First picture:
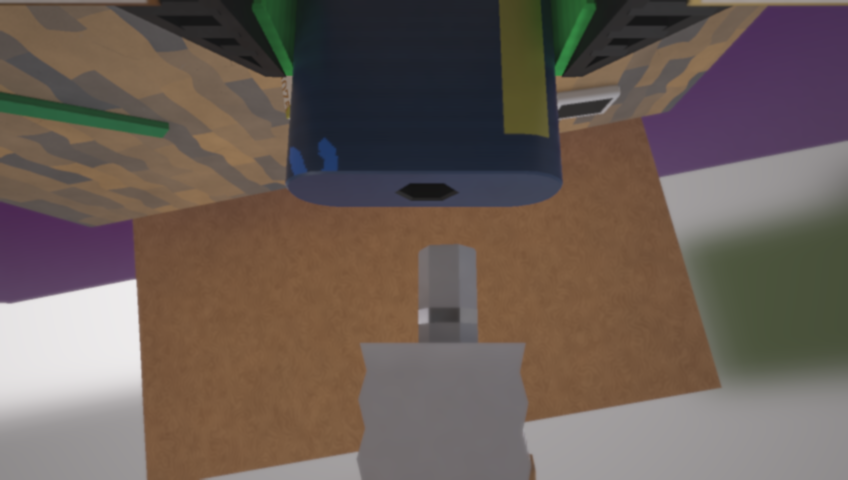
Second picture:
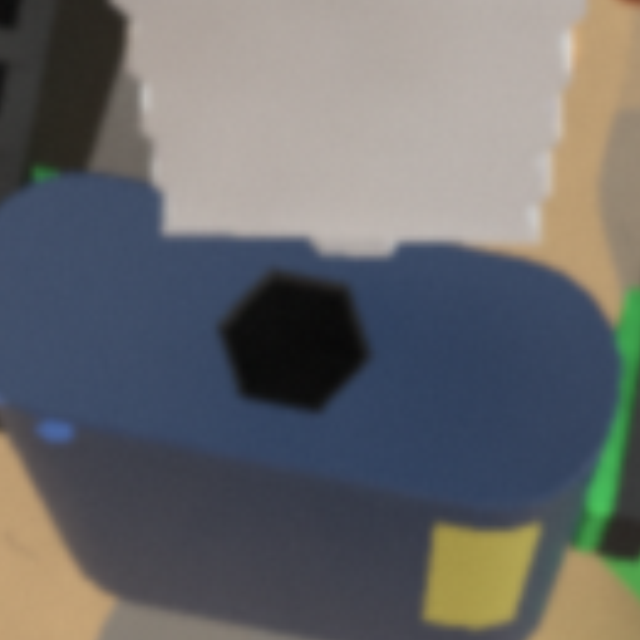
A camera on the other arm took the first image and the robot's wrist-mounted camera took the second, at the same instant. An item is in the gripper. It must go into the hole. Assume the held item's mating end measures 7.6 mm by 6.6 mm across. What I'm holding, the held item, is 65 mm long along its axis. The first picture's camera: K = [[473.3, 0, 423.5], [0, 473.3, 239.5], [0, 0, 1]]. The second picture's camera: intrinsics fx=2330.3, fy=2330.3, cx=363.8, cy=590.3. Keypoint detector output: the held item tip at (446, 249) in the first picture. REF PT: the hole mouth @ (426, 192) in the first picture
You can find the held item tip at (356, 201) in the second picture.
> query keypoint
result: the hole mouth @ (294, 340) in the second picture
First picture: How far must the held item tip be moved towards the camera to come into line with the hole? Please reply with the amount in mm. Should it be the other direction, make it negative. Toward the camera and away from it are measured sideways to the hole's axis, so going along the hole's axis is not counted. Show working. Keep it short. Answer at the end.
The first picture: tip at (446, 249), hole at (426, 192)
The second picture: tip at (356, 201), hole at (294, 340)
Let g be the gap along the axis, d the offset away from the first picture's camera, and s the offset to the right in the first picture
s ≈ 2.7 mm
In the first picture it looks 7.5 mm out along the axis: 0.95 g + 0.32 d - 0.01 s = 7.5
In the second picture it looks 7.4 mm out along the axis: 0.32 g - 0.91 d - 0.26 s = 7.4
Solving: g = 9.8 mm, d = -5.5 mm
Answer: -5.5

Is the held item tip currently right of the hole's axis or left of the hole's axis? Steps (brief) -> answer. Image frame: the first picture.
Tip at (446, 249), hole at (426, 192)
Gap along the axis ≈ 9.7 mm
Pushed straight in, it lands at (446, 179)
Its miss has a component of 19.4 px right
Scale that way ≈ 7.04 px/mm
Offset = 19.4 / 7.04 = 2.8 mm
Answer: right

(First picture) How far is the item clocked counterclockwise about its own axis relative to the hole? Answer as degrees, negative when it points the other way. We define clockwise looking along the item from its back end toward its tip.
10
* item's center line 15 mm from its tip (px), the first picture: (448, 367)
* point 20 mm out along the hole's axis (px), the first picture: (427, 330)
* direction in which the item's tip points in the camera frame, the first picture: [0.00, -0.98, 0.22]
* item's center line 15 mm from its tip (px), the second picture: (355, 86)
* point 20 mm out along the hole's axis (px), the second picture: (283, 213)
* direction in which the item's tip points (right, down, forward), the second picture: [0.00, 0.22, 0.98]
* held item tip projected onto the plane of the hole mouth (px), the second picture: (356, 263)
